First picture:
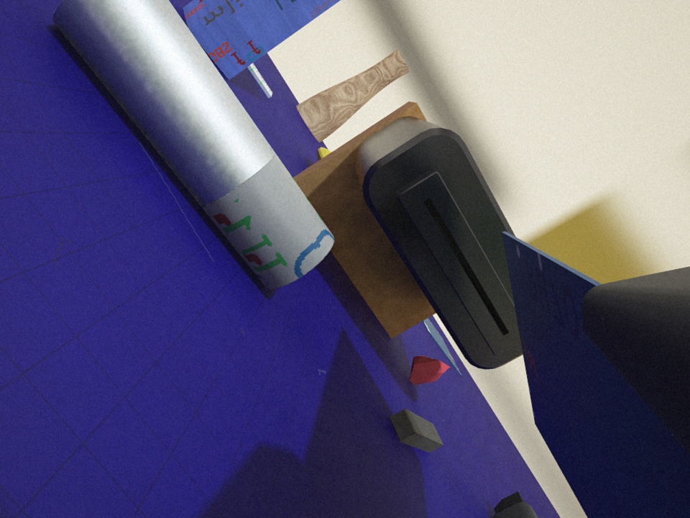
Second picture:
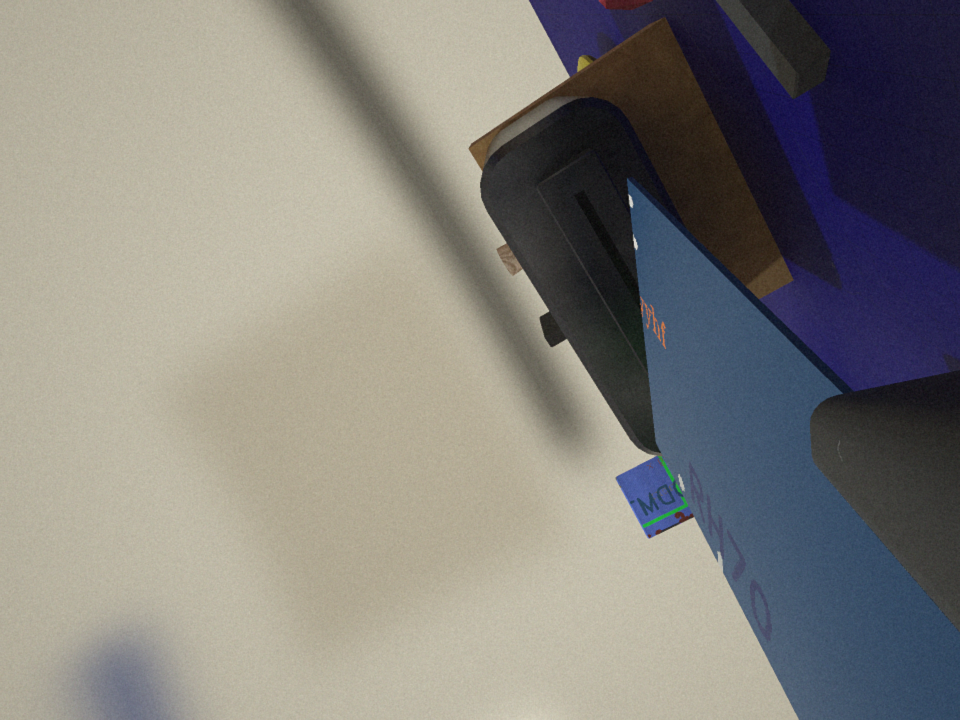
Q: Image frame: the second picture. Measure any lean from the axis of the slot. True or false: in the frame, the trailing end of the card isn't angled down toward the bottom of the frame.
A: False
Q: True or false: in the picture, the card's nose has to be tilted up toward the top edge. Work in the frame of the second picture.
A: False
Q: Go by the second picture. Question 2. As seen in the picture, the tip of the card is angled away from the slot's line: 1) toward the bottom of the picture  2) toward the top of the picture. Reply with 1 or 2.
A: 2
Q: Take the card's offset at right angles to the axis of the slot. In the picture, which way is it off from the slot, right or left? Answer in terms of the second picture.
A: left
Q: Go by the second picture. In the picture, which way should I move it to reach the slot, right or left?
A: right
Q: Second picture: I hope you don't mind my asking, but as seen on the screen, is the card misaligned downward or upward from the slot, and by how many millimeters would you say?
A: Upward, 4.8 mm
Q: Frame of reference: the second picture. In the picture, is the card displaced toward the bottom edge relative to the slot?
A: No
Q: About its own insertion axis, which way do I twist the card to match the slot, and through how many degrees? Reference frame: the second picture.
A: Counterclockwise, through 20 degrees.
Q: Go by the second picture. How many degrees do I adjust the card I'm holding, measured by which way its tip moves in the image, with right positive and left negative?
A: 7°
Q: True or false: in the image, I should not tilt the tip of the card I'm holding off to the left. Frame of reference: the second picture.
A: True
